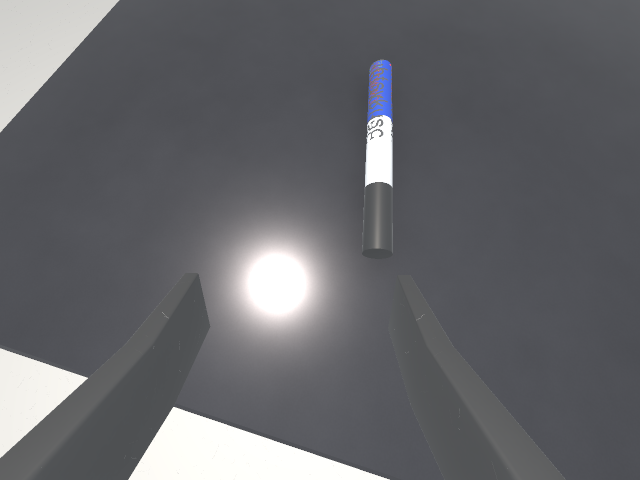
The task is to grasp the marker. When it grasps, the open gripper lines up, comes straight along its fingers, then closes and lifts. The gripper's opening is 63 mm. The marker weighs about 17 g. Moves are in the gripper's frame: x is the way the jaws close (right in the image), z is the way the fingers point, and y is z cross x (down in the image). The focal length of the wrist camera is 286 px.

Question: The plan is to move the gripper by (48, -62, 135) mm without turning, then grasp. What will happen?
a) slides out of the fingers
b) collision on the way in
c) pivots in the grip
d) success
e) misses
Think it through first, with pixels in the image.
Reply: Open fingertips: (335, 90) and (431, 92)
Their height above the table: 16 mm
Way in: clear.
The fingers overlap it by 14 mm from their tips.
Width at the pads: 15 mm
Once gripped, the pads press on it about 10° from head-on.
Weight: about 17 g
Center of mass: (379, 149)
The pads can hold that.
Answer: d
